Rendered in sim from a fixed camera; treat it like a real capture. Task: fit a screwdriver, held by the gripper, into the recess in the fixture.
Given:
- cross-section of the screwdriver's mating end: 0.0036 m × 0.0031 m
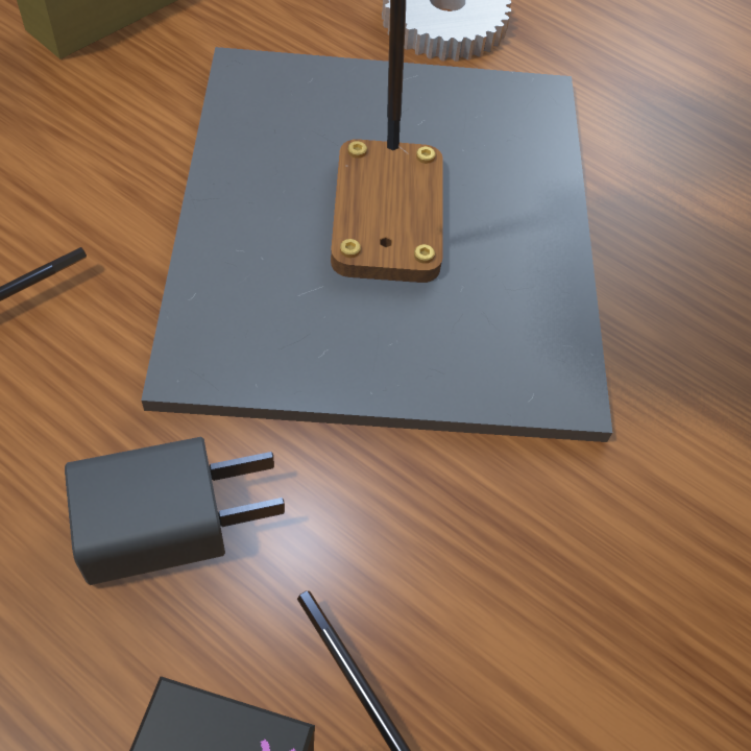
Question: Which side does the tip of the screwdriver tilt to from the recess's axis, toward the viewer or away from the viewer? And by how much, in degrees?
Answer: Toward, 1 degree
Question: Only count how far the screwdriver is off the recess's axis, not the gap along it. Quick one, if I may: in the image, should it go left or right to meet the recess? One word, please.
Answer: right
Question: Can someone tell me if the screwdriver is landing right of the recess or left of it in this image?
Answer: It's landing left of it.
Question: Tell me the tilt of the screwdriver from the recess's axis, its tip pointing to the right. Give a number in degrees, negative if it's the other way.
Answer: 3
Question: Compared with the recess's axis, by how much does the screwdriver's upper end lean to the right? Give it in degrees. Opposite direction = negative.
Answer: -3
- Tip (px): (392, 146)
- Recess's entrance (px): (386, 242)
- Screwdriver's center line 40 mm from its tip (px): (398, 8)
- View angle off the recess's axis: 41 degrees
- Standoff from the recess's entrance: 37 mm
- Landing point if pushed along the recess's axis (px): (382, 241)
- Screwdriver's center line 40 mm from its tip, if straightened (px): (408, 10)
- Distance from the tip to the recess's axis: 1 mm
